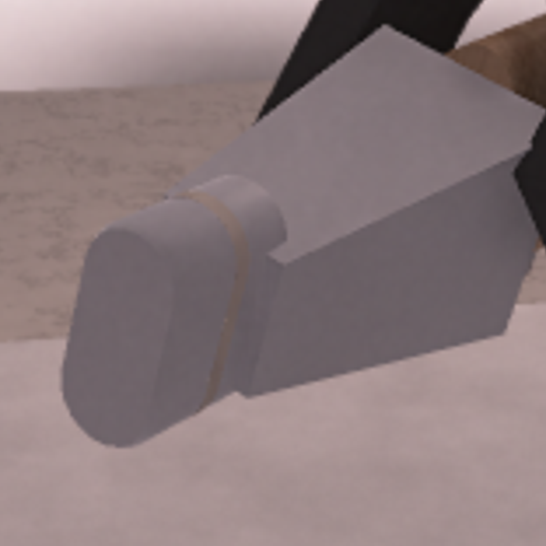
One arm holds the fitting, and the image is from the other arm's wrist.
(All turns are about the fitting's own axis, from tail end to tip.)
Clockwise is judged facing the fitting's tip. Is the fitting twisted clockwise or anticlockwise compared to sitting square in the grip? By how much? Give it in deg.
19 degrees clockwise
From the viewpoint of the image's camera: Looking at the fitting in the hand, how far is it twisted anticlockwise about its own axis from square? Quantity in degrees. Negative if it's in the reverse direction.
-19
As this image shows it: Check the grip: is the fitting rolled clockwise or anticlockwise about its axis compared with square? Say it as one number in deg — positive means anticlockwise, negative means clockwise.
-19
